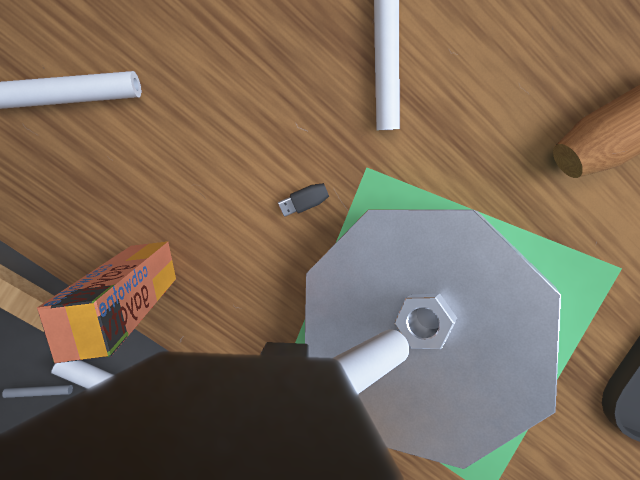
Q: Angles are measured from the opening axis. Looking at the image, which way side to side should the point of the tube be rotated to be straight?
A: Left

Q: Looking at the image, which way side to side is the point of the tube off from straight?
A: Right

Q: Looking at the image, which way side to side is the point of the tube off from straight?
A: Right

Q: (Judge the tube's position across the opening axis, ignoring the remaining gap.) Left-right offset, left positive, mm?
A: 2.3 mm

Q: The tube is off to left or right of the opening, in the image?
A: Left
